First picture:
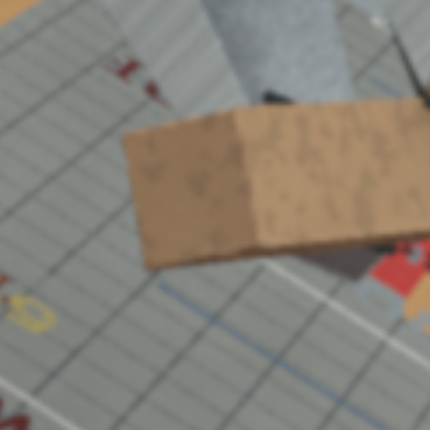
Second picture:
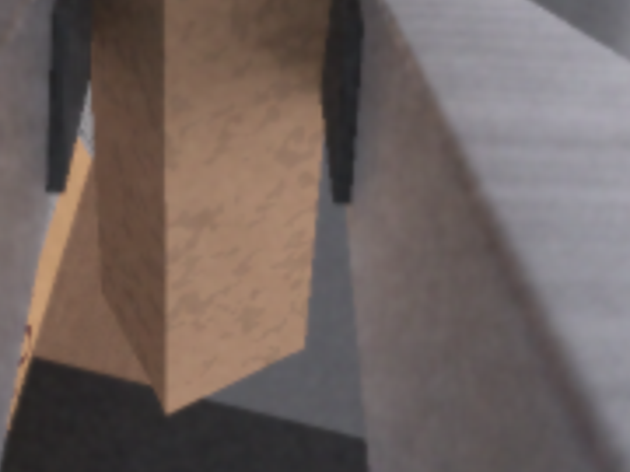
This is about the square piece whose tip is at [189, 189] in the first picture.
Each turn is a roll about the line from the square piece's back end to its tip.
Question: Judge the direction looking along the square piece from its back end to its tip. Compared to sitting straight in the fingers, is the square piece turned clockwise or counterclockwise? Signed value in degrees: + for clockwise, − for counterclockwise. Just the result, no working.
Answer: -29.4

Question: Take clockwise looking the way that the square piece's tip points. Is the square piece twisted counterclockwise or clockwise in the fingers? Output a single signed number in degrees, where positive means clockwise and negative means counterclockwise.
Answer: -29.4

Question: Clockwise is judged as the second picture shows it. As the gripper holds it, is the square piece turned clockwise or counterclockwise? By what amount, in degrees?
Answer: Counterclockwise, 29.4°

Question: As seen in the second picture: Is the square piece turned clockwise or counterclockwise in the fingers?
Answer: Counterclockwise
